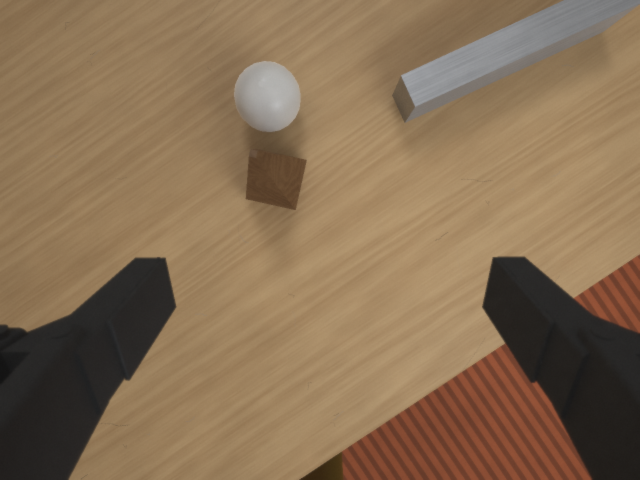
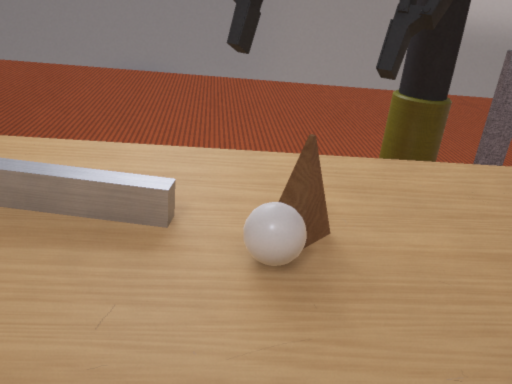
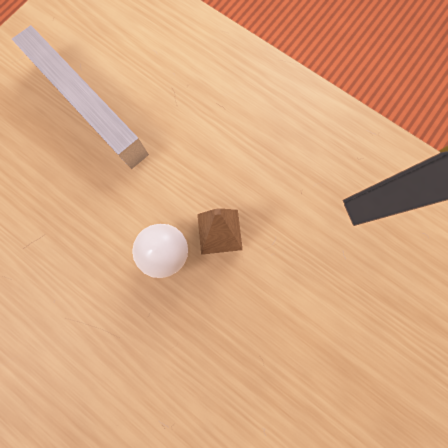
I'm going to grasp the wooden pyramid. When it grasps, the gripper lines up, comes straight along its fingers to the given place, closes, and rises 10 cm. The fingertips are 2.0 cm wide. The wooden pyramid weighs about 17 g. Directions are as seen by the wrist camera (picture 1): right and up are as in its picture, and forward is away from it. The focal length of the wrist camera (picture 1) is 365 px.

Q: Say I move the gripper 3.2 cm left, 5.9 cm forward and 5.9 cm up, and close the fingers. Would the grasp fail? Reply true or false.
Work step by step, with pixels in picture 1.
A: Open fingertips: (155, 152) and (368, 150)
Their height above the table: 5.0 cm
Way in: clear.
The fingers overlap it by 2.2 cm from their tips.
Width at the pads: 1.4 cm
Once gripped, the pads press on it about 15° from head-on.
Weight: about 17 g
Center of mass: (271, 174)
The pads can hold that.
Answer: false
